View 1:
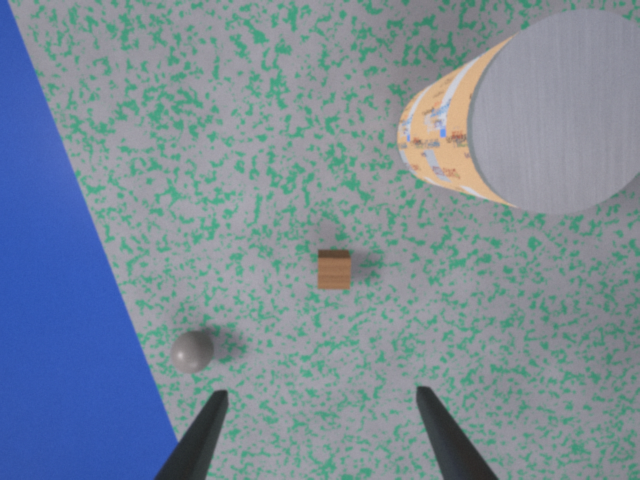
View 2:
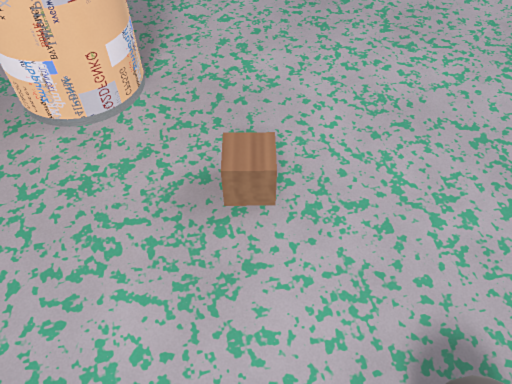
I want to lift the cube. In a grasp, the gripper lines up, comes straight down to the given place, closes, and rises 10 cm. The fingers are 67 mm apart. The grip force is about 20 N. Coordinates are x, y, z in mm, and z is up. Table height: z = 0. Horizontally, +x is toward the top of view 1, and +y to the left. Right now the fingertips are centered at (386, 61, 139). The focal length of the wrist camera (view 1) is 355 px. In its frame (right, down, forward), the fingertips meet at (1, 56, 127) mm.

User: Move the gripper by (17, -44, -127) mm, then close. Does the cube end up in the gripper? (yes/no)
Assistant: no

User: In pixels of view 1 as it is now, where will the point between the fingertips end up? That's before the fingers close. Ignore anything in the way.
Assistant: (383, 252)
